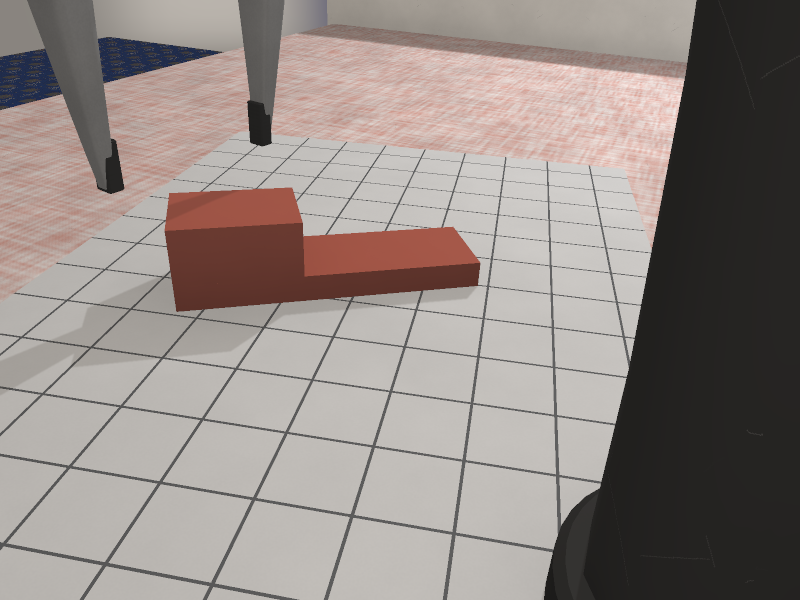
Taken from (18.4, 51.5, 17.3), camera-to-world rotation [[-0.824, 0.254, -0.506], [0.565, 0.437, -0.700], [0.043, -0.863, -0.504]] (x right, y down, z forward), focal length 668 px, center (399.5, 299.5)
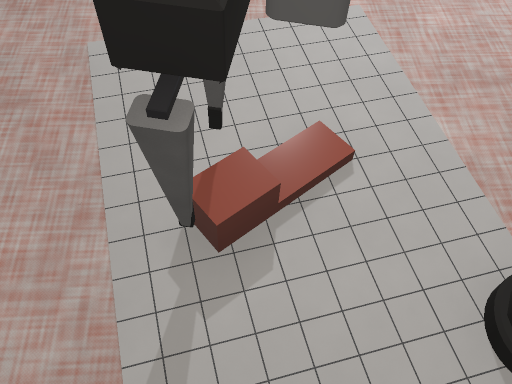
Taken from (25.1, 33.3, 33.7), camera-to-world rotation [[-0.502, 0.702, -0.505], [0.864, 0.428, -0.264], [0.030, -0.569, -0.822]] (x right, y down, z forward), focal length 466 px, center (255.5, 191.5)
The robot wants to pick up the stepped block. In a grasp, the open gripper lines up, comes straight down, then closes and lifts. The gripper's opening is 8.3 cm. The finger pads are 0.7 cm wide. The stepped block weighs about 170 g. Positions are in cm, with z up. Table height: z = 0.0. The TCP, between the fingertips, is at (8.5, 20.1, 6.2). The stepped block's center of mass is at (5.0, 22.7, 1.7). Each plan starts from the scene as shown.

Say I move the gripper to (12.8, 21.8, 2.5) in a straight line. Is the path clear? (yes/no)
no

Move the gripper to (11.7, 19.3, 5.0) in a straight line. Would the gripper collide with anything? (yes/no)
no

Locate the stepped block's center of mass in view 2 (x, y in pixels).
(255, 186)
